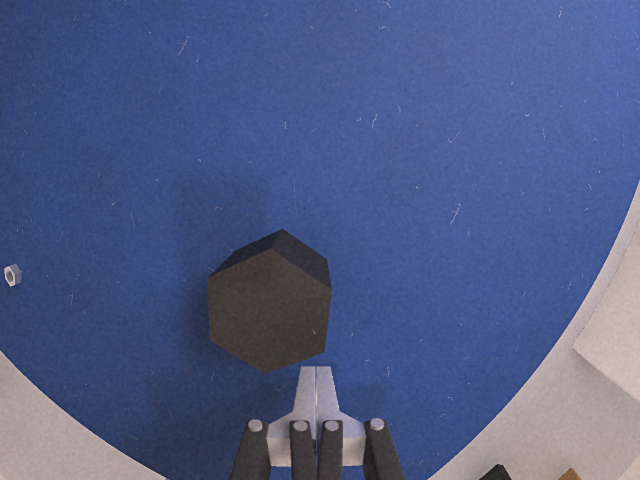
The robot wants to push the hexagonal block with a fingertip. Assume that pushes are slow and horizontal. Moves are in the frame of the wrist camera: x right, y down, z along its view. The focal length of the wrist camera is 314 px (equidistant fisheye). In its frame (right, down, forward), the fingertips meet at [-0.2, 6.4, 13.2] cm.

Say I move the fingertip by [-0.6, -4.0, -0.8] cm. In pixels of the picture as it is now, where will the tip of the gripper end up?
[299, 298]

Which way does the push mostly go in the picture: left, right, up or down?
up

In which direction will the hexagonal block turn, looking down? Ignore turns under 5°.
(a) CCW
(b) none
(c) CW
a

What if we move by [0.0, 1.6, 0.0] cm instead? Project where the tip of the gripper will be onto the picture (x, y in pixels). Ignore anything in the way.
[315, 410]

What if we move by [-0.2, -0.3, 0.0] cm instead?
[311, 374]
